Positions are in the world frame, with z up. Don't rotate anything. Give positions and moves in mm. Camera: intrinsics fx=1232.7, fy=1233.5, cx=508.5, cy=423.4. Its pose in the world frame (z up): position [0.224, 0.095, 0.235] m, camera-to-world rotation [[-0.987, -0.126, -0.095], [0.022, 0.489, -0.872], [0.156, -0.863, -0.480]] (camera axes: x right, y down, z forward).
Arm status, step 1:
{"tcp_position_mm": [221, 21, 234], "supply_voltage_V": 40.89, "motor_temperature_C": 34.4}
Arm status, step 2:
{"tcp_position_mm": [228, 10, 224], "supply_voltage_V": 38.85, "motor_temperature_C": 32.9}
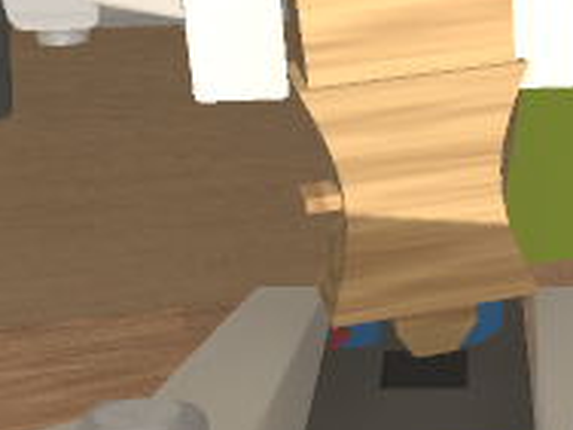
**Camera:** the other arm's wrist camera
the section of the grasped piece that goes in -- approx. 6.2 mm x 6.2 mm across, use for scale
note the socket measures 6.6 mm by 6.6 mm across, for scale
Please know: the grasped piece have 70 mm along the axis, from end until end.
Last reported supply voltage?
38.85 V

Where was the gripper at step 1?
[221, 21, 234]

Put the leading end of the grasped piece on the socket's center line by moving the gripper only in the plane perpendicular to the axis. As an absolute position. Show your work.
Now at [228, 10, 224]
Move by [0, 2, 0]
x: 228 + 0 = 228
y: 10 + 2 = 12
z: 224 + 0 = 224
Final answer: [228, 12, 224]
